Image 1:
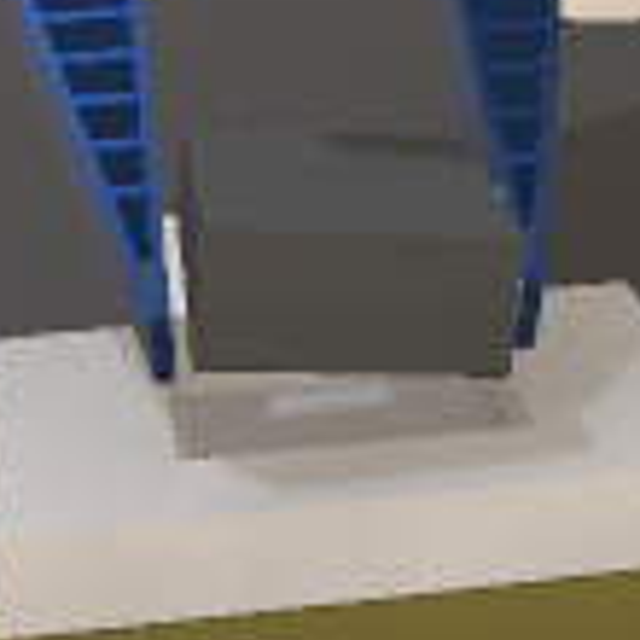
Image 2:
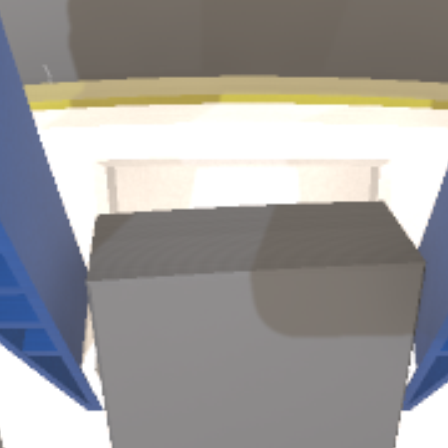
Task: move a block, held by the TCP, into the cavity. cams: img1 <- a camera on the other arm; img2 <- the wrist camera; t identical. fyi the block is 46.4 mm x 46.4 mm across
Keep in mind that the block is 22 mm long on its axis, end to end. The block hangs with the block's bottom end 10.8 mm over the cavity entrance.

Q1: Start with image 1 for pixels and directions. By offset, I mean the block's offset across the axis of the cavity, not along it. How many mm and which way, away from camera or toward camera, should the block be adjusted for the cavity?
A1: 0.9 mm away from the camera.
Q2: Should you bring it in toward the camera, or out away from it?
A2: Out away from it
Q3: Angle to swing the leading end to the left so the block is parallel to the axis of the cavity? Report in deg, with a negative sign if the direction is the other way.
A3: -7
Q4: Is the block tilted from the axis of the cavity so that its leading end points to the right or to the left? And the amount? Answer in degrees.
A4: Left, 7°
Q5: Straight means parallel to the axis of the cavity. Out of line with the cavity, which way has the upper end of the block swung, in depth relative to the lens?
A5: Toward the lens
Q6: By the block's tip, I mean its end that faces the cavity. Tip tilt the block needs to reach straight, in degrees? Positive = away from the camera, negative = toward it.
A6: -2°
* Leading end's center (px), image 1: [333, 314]
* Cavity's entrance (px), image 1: [335, 377]
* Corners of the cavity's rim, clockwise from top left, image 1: [172, 339], [460, 312], [520, 421], [190, 454]
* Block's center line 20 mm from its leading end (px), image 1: [344, 192]
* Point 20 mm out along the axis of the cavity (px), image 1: [329, 256]
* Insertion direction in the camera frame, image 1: [0.00, 0.91, 0.41]
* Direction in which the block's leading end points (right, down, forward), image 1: [-0.13, 0.89, 0.43]
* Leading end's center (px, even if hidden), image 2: [242, 325]
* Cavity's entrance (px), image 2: [243, 291]
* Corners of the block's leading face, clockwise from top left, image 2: [100, 216], [378, 202], [355, 412], [127, 430]
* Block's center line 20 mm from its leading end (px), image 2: [257, 397]
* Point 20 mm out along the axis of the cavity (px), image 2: [242, 349]
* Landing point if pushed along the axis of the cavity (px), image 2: [243, 296]
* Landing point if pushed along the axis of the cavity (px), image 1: [336, 379]
